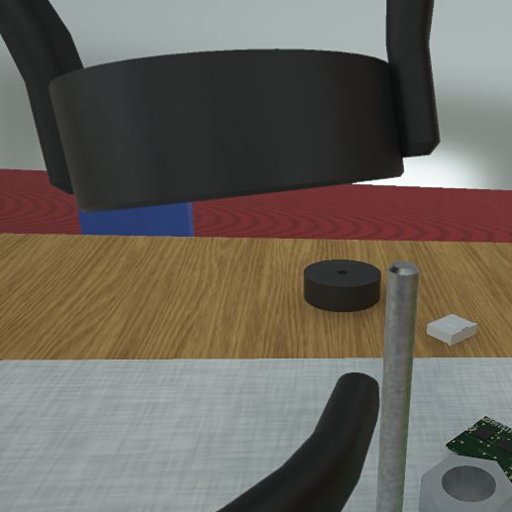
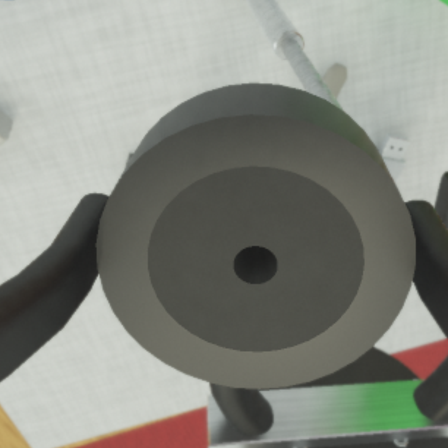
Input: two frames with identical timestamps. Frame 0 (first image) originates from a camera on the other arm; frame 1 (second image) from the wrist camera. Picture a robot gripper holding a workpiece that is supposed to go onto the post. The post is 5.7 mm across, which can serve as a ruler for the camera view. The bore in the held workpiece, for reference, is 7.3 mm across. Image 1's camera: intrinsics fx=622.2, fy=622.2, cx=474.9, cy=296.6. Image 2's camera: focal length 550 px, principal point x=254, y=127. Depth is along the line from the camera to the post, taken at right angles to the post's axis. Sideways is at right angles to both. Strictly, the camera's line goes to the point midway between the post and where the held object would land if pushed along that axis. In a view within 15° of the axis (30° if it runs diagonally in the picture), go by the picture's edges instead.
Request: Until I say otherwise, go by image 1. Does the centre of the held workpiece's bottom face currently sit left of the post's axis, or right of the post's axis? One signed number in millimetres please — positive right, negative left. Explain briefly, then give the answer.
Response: Leading end at x=254, y=193, post at x=403, y=264
Gap along the axis ≈ 10.8 mm
Pushed straight on, it lands at x=256, y=253
Its miss has a component of 147.3 px left
Scale that way ≈ 5.74 px/mm
Offset = 147.3 / 5.74 = 25.7 mm
So: -25.7

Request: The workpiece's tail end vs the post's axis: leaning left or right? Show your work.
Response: Leading end at x=254, y=193
10 mm back along its center line: x=243, y=133
If it were straight, that would be at x=252, y=133
The difference has a component of 10.5 px left
At about 6.38 px/mm, that's 10.5 / 6.38 = 1.6 mm
Its tail end leans asin(1.6 / 10) = 9° that way, so its leading end points right
So: left

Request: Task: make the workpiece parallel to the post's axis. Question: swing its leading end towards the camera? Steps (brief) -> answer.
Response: If it were straight, the workpiece would be seen about 76° from end-on
It's seen about 90° from end-on
Its tail end leans 90 - 76 = 14° away from the camera, so its leading end points towards the camera
So: no

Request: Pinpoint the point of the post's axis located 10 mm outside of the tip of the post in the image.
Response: x=407, y=211

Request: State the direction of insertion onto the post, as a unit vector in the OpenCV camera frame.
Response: [-0.10, 0.92, 0.38]

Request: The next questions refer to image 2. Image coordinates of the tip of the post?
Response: x=364, y=164

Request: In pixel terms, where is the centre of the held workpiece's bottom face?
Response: x=256, y=210

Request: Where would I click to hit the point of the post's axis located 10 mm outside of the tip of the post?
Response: x=382, y=192

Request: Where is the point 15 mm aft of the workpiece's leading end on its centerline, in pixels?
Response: x=255, y=254

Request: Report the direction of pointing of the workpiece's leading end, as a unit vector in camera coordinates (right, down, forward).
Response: [0.01, -0.34, 0.94]

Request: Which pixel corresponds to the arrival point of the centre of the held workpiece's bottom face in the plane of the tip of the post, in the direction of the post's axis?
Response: x=246, y=178

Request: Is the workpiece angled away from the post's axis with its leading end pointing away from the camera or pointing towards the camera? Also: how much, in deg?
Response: away, 15°
